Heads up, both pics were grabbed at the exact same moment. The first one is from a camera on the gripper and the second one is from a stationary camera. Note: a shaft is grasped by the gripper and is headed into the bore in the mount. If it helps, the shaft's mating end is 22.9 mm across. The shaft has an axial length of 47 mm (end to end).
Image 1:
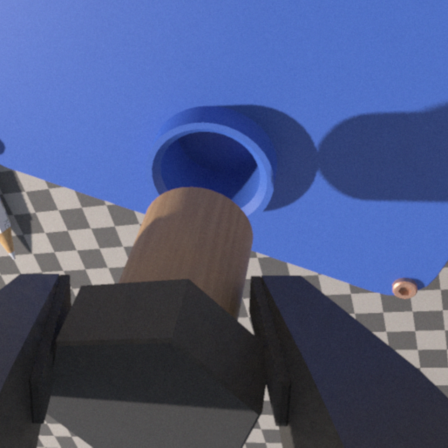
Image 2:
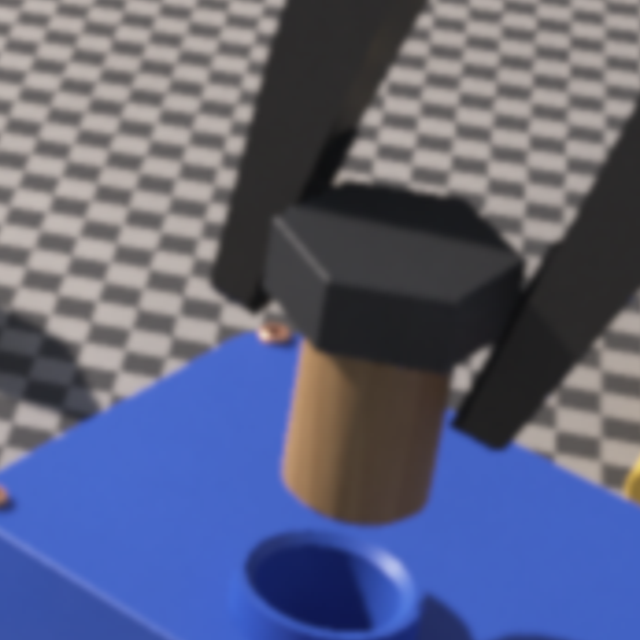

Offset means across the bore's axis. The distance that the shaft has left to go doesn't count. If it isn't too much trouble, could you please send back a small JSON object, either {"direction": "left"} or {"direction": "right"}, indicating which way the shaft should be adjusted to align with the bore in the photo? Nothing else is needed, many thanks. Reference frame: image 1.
{"direction": "left"}
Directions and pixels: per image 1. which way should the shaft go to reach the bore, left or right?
left
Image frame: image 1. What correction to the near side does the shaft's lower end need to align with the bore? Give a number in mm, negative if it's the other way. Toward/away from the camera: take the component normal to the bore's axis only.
-0.9
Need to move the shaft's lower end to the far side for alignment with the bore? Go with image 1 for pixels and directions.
yes
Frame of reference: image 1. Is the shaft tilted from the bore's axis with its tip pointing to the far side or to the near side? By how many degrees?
0 degrees
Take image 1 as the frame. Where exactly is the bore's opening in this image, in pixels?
(208,178)
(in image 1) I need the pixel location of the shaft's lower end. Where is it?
(199,225)
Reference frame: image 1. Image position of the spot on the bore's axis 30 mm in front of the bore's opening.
(181,266)
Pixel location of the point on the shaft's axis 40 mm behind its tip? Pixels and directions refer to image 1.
(155,378)
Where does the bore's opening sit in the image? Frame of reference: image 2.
(328,580)
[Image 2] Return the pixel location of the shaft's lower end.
(353,491)
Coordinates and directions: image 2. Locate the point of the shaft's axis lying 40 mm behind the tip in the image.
(392,276)
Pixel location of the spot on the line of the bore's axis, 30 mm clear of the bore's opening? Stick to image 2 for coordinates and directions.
(356,427)
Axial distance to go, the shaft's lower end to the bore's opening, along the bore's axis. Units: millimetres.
17.9 mm
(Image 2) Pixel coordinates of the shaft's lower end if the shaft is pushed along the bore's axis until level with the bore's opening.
(337,580)
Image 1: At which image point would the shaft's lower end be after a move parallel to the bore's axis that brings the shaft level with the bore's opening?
(213,177)
